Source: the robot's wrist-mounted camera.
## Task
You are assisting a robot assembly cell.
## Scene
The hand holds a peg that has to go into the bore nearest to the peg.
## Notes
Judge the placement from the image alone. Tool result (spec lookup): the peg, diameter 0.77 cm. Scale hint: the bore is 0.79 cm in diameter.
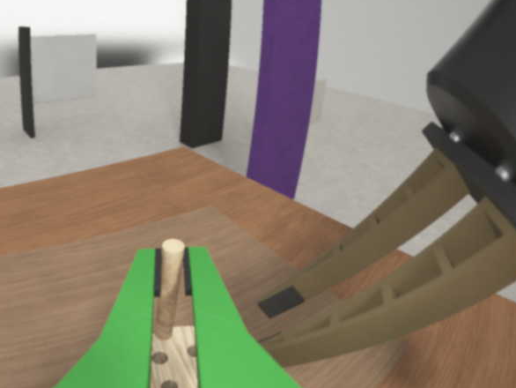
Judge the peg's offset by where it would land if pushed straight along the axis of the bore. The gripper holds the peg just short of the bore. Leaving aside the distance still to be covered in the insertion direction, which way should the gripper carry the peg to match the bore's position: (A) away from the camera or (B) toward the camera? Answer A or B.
A
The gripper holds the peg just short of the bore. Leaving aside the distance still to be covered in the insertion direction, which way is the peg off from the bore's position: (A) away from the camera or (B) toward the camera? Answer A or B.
B
